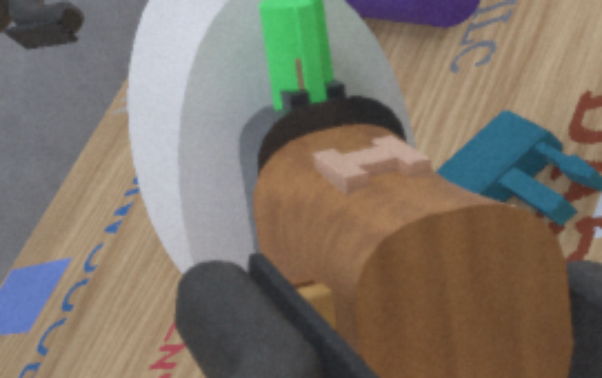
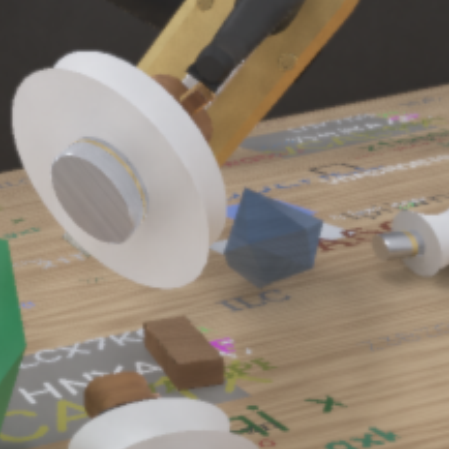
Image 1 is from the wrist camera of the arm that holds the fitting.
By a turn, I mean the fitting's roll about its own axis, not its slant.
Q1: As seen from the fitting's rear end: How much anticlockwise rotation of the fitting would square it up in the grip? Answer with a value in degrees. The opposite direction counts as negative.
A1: -13.5
